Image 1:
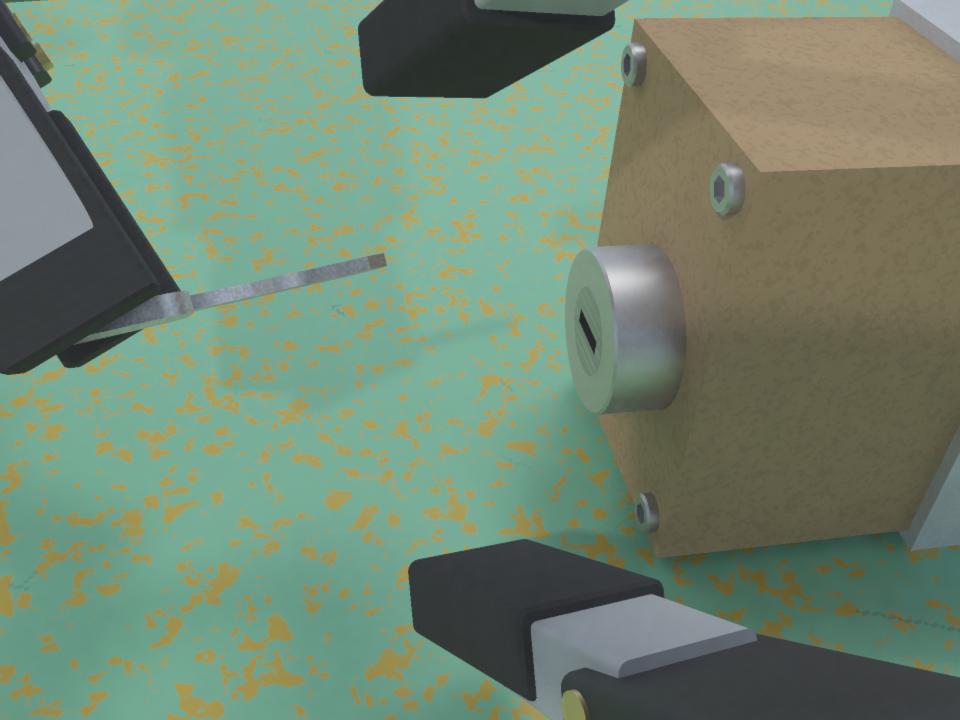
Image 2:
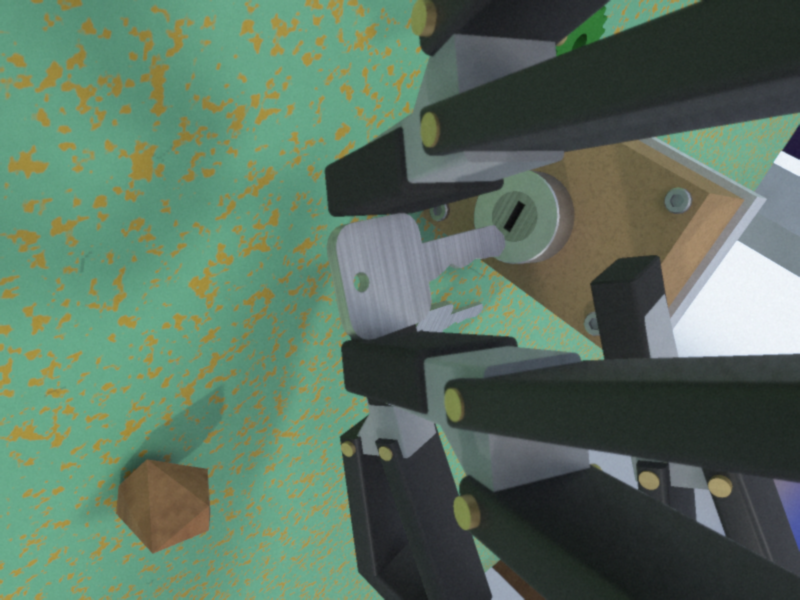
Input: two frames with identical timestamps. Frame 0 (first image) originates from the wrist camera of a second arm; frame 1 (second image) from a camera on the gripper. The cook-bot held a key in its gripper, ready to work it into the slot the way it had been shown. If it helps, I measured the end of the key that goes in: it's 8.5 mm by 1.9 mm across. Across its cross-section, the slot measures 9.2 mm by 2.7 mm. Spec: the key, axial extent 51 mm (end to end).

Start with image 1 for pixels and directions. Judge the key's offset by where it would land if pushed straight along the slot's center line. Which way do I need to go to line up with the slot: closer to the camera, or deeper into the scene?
Deeper into the scene.
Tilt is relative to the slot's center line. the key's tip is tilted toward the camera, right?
no
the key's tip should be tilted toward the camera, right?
yes
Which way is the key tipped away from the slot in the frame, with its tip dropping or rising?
rising
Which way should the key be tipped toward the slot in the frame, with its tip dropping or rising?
dropping
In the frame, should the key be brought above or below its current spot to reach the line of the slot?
Below
